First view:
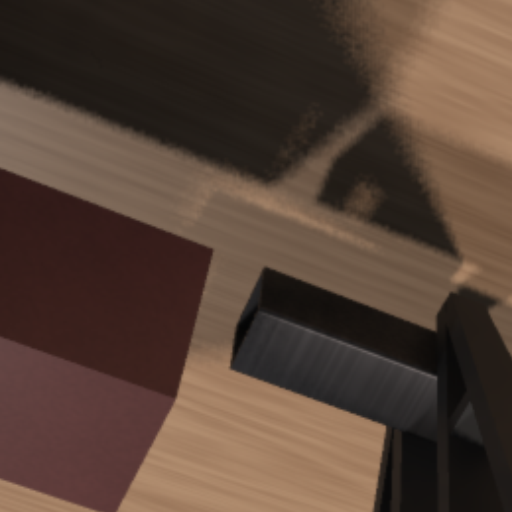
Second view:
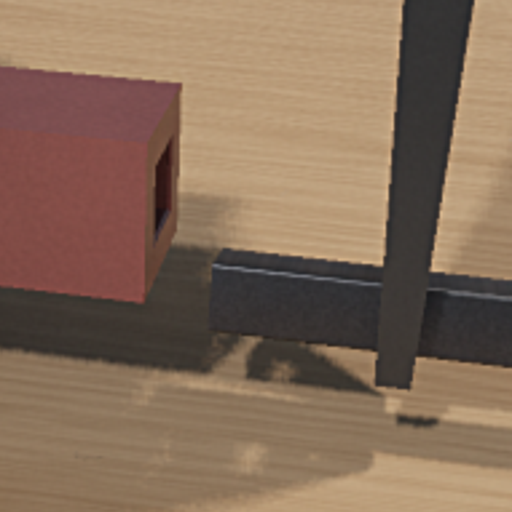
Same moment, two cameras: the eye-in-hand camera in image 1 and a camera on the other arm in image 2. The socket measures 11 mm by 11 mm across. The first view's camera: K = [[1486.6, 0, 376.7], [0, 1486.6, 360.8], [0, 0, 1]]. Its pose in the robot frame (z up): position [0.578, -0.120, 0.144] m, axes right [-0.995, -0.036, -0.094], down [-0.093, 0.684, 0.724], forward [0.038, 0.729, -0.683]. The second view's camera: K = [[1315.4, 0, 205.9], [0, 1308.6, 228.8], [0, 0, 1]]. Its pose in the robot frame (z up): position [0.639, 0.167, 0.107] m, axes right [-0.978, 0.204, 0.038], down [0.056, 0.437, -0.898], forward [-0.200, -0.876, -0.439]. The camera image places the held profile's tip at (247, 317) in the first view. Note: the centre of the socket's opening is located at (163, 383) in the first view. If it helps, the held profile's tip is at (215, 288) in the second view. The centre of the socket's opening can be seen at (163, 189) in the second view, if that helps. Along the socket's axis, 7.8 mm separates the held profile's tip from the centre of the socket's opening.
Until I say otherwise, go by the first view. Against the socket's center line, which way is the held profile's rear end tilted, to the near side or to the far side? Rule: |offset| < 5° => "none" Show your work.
Tip at (247, 317)
20 mm back along its center line: (396, 372)
If it were straight, that would be at (396, 372)
The difference has a component of 0.0 px to the near side
At about 2.01 px/mm, that's 0.0 / 2.01 = 0.0 mm
Its rear end leans asin(0.0 / 20) = 0° that way
Final answer: none
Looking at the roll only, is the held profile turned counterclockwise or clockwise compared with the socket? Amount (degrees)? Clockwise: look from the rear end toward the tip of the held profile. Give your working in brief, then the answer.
Across its tip, its midline runs from (232, 348) to (262, 285)
Matched to the socket, that would run from (233, 342) to (261, 291)
So it's rolled about 13° clockwise
Final answer: Clockwise, 13°
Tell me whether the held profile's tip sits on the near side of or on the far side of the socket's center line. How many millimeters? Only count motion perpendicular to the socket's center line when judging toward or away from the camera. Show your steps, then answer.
The first view: tip at (247, 317), socket at (163, 383)
The second view: tip at (215, 288), socket at (163, 189)
Let g be the gap along the axis, d the offset away from the first view's camera, and s the offset downward in the first view
s ≈ -10.6 mm
In the first view it looks 6.8 mm out along the axis: 0.99 g - 0.11 d = 6.8
In the second view it looks 13.1 mm across the axis (down is positive): 0.92 d - 0.38 s = 13.1
Solving: g = 8.0 mm, d = 9.9 mm
Final answer: Far side, 9.9 mm
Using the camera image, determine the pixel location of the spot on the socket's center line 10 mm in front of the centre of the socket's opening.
(245, 412)
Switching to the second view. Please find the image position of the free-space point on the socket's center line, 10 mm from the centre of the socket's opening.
(235, 197)
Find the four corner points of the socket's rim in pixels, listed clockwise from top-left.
(172, 138), (170, 209), (154, 243), (155, 168)
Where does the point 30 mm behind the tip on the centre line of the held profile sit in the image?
(430, 314)
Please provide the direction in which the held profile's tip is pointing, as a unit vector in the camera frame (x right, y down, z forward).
[-0.98, -0.11, 0.14]
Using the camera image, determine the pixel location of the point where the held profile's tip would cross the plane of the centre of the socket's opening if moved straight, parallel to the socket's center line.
(161, 282)
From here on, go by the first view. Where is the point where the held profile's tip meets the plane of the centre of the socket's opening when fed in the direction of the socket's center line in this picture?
(186, 294)
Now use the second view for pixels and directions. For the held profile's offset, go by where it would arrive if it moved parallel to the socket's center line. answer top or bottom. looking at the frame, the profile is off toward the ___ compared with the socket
bottom
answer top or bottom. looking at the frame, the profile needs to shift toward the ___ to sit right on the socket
top
